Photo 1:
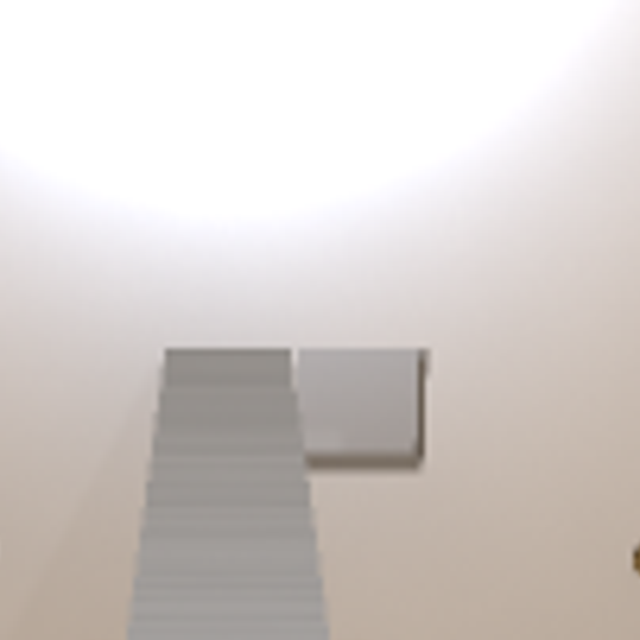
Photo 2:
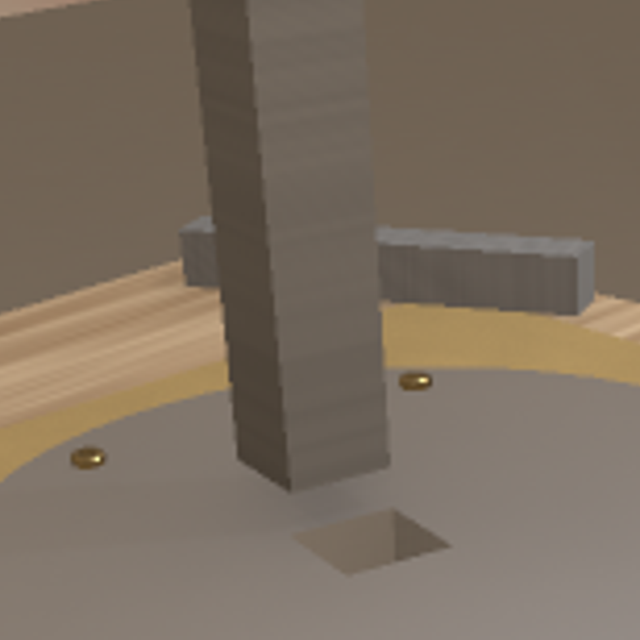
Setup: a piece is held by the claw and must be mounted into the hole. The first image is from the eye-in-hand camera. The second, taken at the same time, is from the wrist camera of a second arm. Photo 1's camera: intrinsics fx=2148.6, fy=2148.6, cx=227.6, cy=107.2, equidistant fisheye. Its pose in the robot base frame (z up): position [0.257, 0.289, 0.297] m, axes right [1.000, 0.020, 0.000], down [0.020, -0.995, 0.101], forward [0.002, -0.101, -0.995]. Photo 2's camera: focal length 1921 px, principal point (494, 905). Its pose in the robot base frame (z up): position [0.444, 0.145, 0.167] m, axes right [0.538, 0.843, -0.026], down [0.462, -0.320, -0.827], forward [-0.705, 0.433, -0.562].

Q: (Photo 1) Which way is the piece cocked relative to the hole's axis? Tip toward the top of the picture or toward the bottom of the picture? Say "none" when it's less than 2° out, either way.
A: none

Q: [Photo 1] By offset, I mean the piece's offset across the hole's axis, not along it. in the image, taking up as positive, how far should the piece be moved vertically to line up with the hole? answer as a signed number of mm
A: -1.0 mm

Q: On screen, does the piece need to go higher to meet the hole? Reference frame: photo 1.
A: No

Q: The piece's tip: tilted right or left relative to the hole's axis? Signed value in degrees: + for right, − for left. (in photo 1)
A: 0

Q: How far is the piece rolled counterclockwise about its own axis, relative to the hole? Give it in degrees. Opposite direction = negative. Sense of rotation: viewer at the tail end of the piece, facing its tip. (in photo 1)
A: 1

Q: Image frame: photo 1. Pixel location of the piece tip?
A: (228, 410)

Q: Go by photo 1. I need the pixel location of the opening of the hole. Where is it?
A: (361, 410)

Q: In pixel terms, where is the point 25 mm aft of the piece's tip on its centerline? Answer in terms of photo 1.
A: (228, 478)

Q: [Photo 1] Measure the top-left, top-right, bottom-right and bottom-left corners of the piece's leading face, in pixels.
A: (165, 349), (291, 349), (290, 470), (165, 470)

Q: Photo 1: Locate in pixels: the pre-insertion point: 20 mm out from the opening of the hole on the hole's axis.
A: (374, 461)

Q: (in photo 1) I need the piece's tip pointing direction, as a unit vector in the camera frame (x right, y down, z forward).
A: [0.00, -0.10, 0.99]

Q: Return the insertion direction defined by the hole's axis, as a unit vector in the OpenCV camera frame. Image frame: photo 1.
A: [0.00, -0.10, 0.99]

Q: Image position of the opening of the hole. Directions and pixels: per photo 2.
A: (370, 540)

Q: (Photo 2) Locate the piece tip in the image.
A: (313, 463)

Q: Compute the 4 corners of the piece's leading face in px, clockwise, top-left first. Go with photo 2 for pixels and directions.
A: (237, 459), (334, 435), (390, 467), (291, 493)

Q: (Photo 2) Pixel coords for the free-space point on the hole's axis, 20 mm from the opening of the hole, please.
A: (358, 357)

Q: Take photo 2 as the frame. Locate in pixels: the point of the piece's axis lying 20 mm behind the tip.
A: (298, 283)

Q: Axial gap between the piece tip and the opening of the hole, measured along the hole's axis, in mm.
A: 4.2 mm

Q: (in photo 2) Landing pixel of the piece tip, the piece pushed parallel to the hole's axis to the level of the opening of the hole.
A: (316, 499)

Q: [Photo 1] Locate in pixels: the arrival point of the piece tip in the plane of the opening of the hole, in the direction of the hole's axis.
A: (228, 400)
